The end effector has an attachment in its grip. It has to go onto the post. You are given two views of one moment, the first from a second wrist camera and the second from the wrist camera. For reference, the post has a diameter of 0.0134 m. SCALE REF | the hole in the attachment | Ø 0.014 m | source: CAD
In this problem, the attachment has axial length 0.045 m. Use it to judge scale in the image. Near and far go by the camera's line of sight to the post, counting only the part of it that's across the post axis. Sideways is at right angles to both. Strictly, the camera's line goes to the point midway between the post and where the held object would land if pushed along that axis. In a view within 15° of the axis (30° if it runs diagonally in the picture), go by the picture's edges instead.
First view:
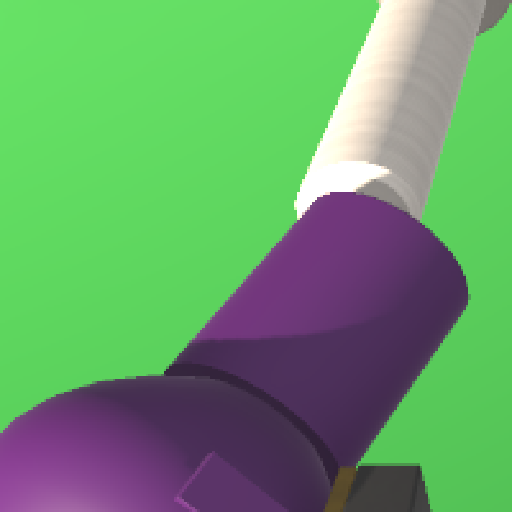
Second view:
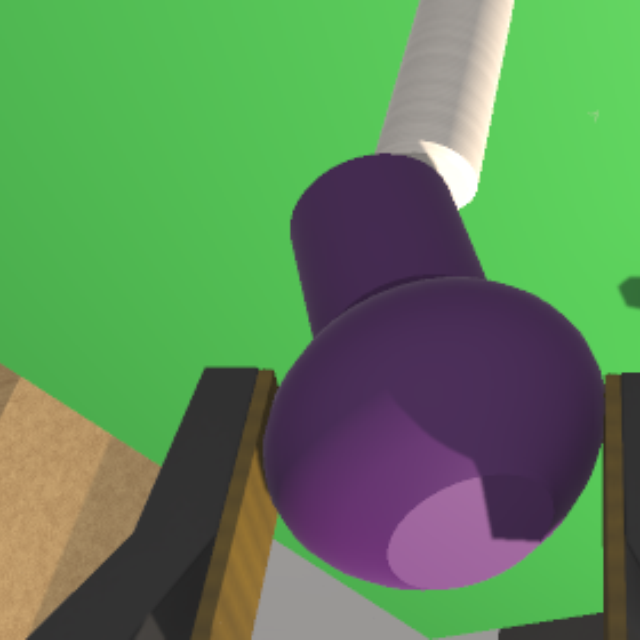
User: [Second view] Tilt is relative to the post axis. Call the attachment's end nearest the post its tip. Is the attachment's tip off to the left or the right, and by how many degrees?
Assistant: The left, 21°
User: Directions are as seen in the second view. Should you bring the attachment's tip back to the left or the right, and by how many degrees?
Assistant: The right, 21°
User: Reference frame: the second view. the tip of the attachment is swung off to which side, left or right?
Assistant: left
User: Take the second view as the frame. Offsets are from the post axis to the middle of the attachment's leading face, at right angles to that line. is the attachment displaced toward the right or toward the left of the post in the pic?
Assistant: toward the left
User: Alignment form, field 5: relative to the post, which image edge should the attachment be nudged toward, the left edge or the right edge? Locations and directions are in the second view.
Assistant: Right edge
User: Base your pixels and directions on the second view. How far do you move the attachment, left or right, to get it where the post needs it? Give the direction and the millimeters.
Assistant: 4.8 mm right
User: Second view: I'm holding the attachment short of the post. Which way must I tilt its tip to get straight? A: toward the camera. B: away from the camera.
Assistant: A
